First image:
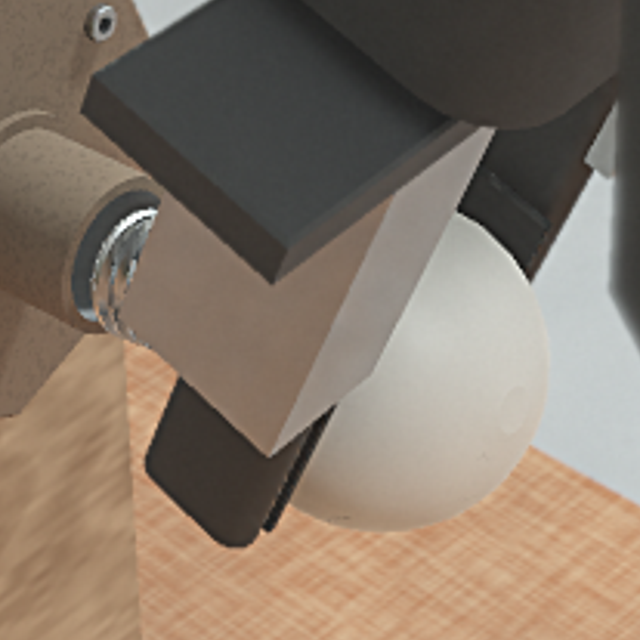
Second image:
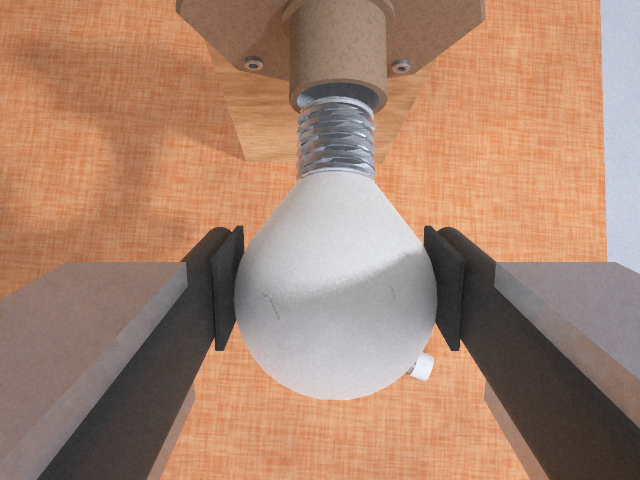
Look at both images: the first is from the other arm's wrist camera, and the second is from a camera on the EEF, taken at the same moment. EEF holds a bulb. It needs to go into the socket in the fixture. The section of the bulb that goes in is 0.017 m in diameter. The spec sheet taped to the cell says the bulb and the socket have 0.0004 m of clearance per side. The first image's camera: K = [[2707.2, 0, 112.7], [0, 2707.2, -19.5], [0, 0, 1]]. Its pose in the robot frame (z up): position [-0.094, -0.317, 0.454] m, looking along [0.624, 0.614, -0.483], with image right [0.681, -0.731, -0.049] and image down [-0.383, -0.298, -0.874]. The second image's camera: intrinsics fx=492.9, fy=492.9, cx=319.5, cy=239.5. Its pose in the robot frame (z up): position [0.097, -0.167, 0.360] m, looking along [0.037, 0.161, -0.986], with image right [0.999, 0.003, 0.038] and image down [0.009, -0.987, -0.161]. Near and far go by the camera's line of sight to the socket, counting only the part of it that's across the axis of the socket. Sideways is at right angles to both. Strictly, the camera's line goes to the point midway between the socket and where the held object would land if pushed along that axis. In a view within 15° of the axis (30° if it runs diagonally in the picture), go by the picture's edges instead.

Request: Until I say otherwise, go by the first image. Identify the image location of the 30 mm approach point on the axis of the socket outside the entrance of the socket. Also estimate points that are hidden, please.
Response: (306, 347)

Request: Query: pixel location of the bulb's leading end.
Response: (135, 272)

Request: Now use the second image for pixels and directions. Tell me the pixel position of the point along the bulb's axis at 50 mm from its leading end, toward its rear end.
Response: (334, 351)

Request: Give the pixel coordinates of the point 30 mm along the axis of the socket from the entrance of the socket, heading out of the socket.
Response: (338, 239)

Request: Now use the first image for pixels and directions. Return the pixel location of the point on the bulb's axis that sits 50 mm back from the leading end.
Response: (453, 387)

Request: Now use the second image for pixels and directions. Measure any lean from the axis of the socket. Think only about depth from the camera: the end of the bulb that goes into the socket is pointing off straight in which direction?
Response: Away from the camera

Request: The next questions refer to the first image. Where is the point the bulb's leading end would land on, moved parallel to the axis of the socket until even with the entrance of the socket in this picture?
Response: (118, 263)

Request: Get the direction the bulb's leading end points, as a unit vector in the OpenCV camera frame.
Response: [-0.70, -0.18, 0.68]

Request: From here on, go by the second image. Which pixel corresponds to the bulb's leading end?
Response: (336, 116)

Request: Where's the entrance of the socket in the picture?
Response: (338, 102)

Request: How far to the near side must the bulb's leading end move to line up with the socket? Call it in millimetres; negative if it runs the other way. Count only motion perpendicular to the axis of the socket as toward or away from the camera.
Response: 1

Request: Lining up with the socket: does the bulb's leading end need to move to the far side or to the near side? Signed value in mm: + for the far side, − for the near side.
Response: -1

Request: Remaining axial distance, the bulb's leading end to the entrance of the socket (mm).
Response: 3 mm

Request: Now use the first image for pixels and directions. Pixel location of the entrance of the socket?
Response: (120, 256)

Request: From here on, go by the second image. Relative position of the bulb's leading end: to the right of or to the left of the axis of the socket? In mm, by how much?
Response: 0 mm

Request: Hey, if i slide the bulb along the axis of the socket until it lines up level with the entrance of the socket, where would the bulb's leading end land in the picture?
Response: (336, 104)

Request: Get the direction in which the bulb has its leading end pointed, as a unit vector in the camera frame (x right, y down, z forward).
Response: [0.02, -0.96, 0.29]

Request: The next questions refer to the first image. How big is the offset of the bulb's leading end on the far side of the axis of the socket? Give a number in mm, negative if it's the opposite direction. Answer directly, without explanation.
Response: 0
